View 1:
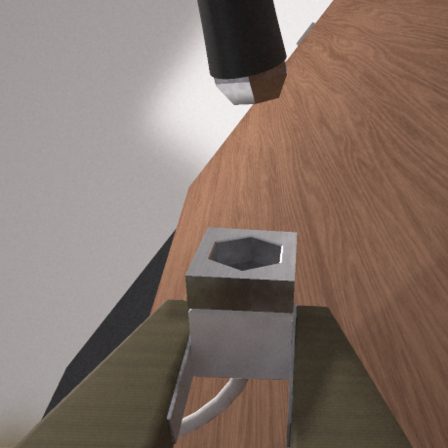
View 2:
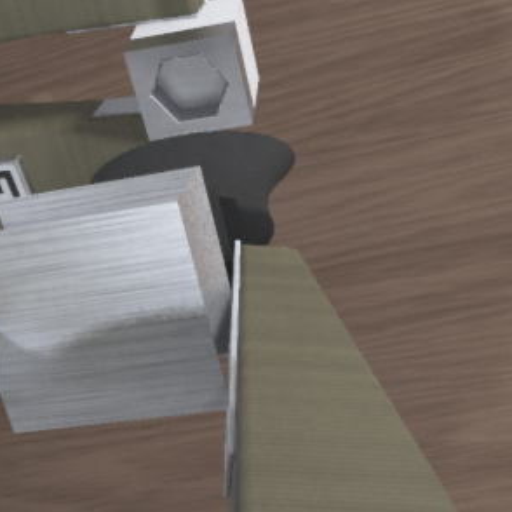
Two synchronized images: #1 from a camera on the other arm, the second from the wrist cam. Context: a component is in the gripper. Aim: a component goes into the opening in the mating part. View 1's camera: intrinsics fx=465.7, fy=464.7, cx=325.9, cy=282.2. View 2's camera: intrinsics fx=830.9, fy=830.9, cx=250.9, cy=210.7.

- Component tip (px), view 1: (257, 99)
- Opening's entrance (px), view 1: (247, 251)
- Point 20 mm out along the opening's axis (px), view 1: (246, 148)
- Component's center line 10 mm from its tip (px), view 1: (243, 35)
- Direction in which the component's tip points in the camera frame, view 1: [0.14, 0.84, 0.53]
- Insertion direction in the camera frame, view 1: [-0.08, 0.86, 0.50]
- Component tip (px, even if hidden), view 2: (197, 162)
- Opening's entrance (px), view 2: (189, 89)
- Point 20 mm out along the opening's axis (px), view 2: (175, 137)
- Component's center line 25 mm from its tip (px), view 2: (162, 216)
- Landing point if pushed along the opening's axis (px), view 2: (213, 92)
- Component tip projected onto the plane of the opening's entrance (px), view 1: (256, 242)
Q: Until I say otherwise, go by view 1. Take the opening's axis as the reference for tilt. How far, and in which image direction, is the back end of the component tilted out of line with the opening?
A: 13° to the left
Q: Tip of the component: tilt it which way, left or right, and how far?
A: 13° to the left
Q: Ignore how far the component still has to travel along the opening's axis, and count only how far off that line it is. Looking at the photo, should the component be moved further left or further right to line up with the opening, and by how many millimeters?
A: Further left, 1.9 mm
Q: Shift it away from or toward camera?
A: Toward
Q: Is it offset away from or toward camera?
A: Away
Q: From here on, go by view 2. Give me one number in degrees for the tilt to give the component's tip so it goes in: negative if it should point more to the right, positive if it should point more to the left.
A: +7°
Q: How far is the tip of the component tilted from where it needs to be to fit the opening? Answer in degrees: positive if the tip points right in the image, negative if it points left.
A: +7°
